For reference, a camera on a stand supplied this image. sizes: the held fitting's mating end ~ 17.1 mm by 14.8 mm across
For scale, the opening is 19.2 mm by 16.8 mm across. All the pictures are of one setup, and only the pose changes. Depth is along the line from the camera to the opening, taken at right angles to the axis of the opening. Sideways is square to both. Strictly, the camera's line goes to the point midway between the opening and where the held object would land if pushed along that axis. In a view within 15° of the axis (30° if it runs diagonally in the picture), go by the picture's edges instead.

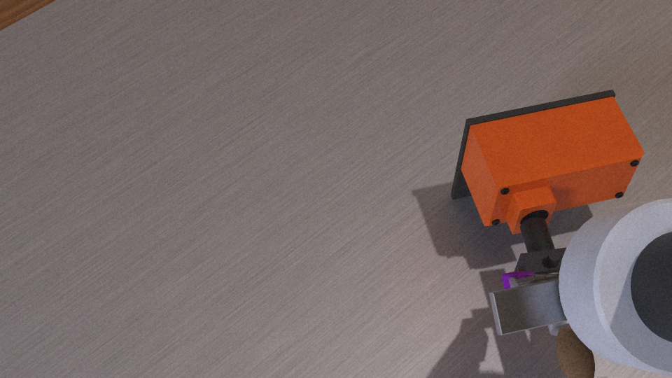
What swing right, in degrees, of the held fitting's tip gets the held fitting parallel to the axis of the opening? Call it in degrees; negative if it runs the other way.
-5.5
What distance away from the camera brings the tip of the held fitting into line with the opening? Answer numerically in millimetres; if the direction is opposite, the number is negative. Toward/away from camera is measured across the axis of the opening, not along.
0.9

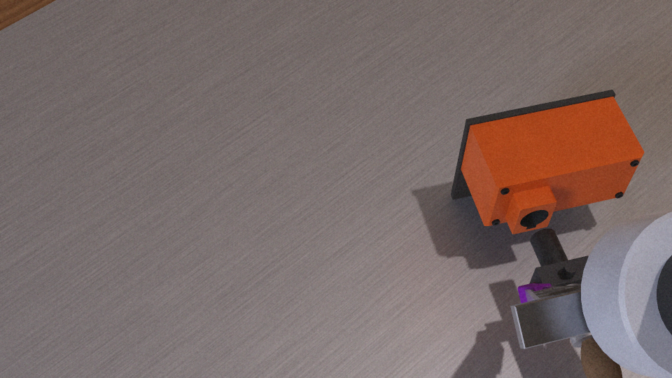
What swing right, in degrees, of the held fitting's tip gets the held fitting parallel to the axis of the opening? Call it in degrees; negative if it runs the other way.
0.0
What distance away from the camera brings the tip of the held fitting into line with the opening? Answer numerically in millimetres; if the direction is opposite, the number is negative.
0.0

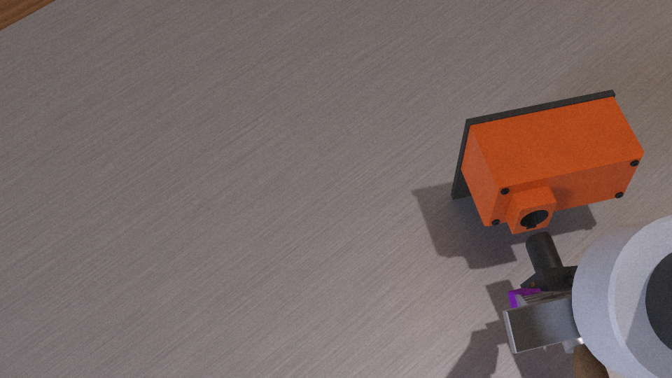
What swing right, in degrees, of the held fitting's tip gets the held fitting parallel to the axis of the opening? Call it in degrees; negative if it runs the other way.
-2.4
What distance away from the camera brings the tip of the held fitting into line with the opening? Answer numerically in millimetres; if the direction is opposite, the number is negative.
-0.3

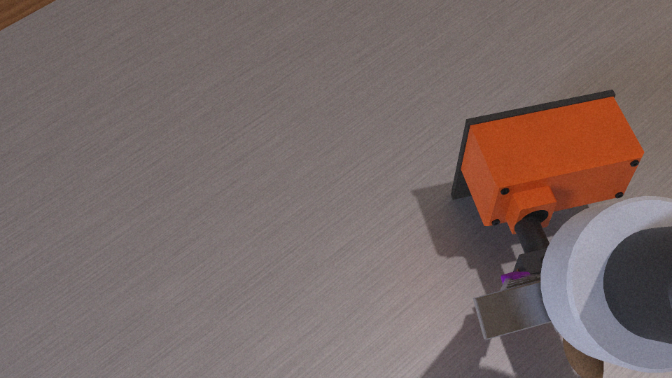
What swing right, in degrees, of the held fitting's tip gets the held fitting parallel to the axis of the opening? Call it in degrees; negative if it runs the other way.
0.0
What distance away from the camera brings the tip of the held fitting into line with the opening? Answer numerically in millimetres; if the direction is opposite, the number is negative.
-1.4

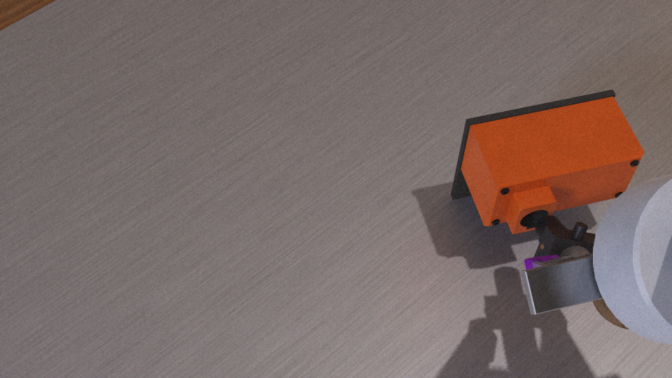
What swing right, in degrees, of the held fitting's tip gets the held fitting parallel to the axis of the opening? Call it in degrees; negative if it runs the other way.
9.3
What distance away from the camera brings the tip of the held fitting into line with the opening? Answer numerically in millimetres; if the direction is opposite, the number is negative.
-2.7

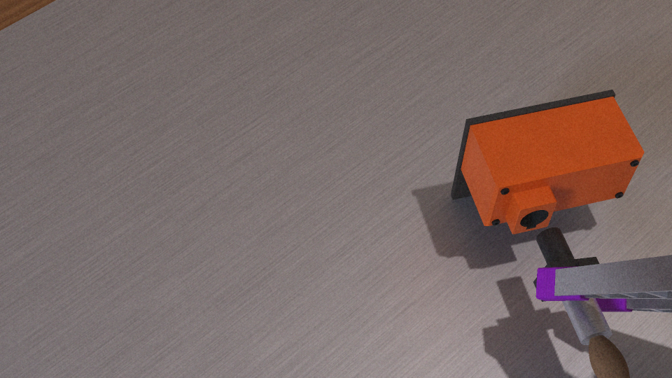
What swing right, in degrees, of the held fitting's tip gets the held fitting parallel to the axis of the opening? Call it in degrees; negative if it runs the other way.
0.5
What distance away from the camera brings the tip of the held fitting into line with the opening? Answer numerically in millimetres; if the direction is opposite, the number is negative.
-3.7

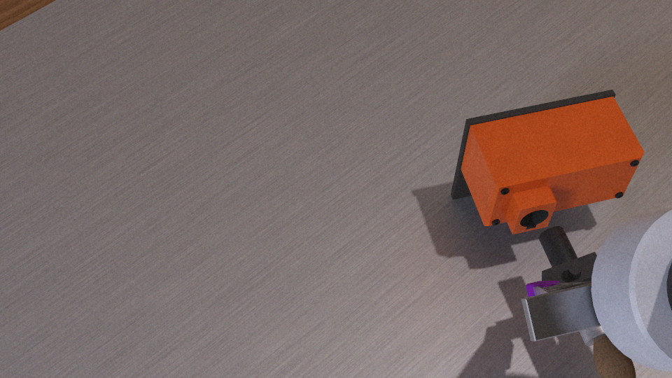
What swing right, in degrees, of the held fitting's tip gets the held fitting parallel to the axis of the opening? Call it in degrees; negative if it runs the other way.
1.0
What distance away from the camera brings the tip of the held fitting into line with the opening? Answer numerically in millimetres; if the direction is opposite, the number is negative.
-2.5

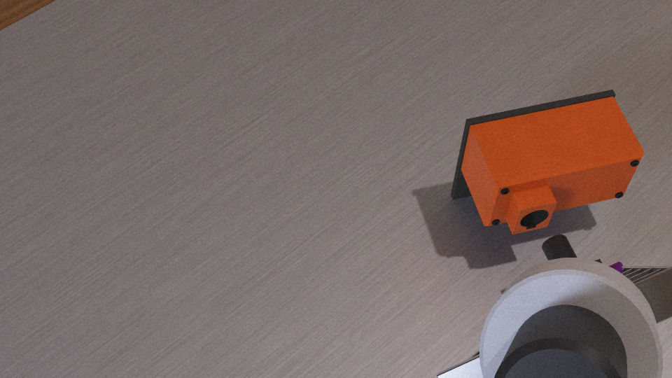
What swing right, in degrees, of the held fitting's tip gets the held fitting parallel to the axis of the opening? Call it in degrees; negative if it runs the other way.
3.0
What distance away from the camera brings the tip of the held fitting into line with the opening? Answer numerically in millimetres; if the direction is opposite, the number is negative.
-2.8
